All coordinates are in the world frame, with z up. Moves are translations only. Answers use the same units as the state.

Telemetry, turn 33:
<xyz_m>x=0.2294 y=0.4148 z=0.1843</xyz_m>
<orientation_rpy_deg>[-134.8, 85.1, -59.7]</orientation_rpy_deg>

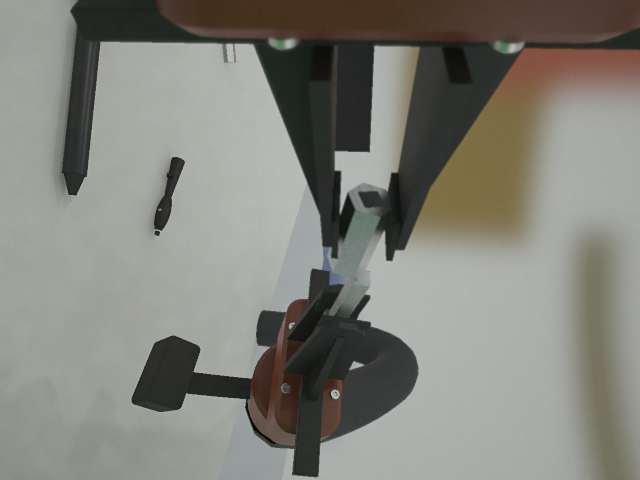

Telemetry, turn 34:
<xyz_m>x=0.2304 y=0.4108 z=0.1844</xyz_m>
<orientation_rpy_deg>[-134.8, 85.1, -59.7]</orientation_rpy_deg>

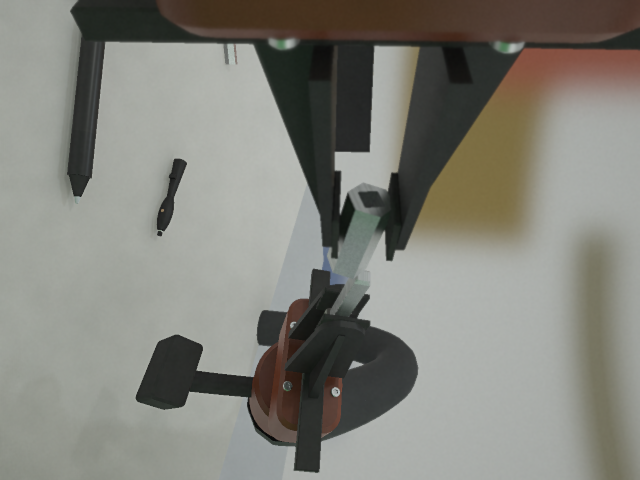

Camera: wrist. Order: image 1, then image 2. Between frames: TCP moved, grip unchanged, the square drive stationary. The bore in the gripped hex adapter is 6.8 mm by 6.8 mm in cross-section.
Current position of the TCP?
x=0.2304 y=0.4108 z=0.1844
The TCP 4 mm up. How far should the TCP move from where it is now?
x=0.0000 y=0.0000 z=0.0040
